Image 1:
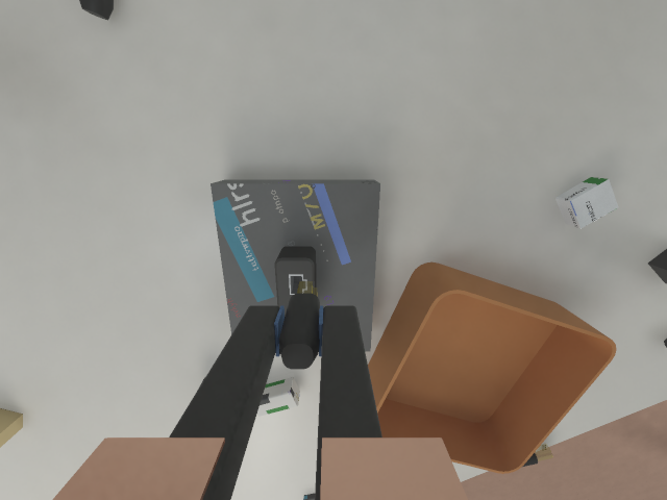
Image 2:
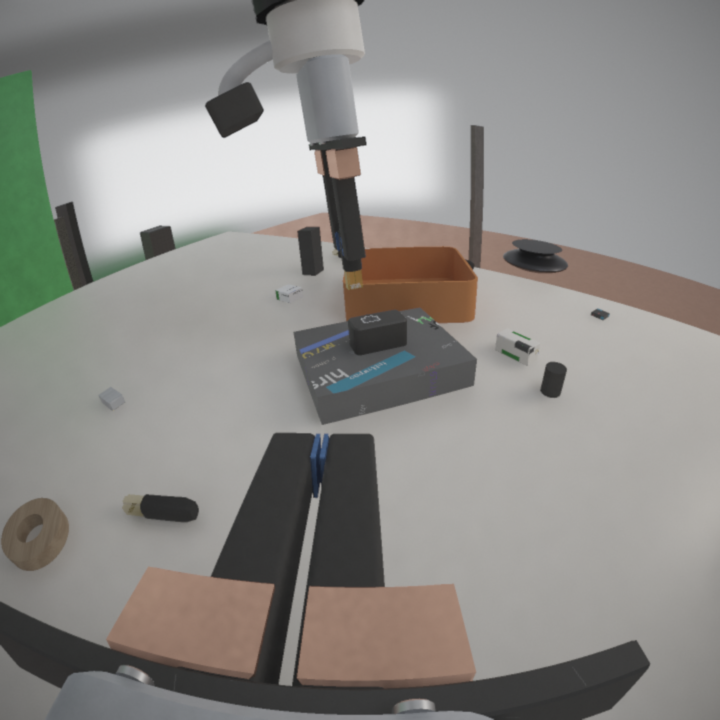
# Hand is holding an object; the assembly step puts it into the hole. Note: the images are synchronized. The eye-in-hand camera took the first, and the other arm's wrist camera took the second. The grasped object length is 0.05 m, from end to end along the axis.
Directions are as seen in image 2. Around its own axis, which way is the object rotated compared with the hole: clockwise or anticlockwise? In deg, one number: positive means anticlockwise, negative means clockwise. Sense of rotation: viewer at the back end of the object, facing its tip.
0.0
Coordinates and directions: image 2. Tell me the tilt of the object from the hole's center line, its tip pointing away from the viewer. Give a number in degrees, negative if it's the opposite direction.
-0.5
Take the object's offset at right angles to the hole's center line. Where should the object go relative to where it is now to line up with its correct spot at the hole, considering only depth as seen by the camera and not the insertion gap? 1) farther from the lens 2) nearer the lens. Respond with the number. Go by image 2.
2
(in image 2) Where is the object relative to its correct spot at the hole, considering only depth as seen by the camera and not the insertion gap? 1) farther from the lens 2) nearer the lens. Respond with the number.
1
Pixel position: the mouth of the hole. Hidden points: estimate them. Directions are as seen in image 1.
[296, 284]
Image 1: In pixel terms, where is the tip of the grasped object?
[306, 291]
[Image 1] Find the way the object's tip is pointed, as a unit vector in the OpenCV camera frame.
[-0.02, -0.30, 0.95]
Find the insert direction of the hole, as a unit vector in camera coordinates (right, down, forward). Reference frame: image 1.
[0.00, -0.34, 0.94]
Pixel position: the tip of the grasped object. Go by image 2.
[354, 287]
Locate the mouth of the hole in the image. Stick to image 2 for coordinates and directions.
[370, 319]
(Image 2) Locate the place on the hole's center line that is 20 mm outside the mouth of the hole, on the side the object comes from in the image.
[369, 295]
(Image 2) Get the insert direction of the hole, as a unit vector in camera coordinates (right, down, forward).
[0.06, 0.85, 0.52]
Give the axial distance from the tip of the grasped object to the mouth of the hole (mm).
25.4 mm
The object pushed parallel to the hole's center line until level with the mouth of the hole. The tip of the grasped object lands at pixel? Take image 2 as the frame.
[356, 317]
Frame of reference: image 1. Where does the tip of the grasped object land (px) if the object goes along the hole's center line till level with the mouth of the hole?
[309, 271]
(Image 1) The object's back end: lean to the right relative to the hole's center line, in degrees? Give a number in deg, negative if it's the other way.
0.6
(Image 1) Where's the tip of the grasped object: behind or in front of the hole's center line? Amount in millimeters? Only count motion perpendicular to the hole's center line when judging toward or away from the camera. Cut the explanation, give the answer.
in front, 10.4 mm
